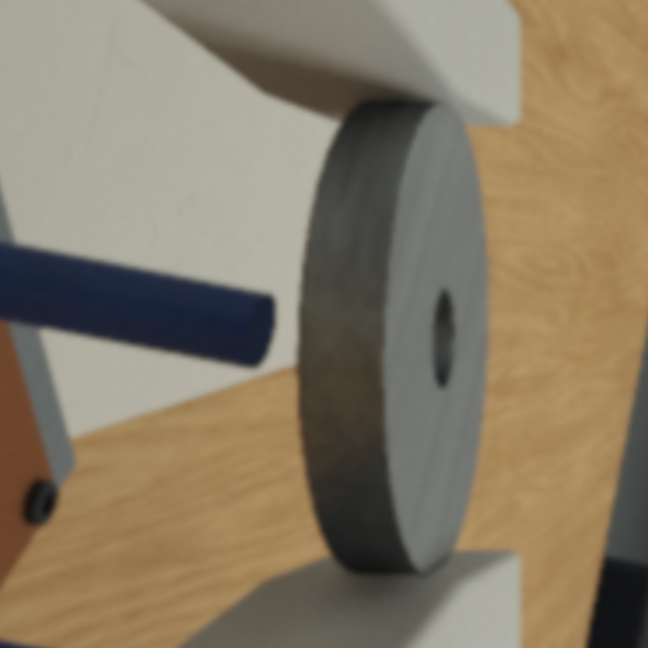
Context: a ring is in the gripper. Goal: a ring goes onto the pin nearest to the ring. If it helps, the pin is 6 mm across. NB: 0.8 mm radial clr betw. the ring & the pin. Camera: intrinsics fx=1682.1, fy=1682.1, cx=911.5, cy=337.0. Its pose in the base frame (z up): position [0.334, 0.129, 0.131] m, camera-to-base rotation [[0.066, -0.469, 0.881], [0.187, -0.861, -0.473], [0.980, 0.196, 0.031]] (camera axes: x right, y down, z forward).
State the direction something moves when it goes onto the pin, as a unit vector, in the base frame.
[0.00, 0.00, -1.00]
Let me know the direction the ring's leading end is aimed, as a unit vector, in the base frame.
[-0.11, -0.13, -0.99]
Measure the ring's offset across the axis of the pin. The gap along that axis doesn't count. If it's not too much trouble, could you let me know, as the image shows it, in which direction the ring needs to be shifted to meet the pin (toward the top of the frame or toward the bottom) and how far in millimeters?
Toward the bottom of the frame, 1 mm
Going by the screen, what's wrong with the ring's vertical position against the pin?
It's high
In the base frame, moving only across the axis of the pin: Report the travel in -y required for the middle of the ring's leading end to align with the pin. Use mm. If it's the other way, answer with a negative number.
3
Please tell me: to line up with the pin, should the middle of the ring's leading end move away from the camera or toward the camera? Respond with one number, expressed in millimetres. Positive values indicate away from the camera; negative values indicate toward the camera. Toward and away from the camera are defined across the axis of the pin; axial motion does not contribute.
3
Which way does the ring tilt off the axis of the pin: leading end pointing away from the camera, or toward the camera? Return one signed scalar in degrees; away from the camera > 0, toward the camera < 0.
-1
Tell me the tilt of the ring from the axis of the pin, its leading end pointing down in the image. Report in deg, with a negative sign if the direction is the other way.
10
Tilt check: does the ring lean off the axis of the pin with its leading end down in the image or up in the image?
Down
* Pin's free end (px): [261, 331]
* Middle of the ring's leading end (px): [367, 336]
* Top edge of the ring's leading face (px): [377, 103]
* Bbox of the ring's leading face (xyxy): [295, 99, 421, 573]
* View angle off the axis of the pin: 71 degrees
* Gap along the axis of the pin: 9 mm
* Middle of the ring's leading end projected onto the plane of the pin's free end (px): [249, 313]
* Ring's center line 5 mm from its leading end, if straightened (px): [433, 349]
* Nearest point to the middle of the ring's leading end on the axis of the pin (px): [376, 354]
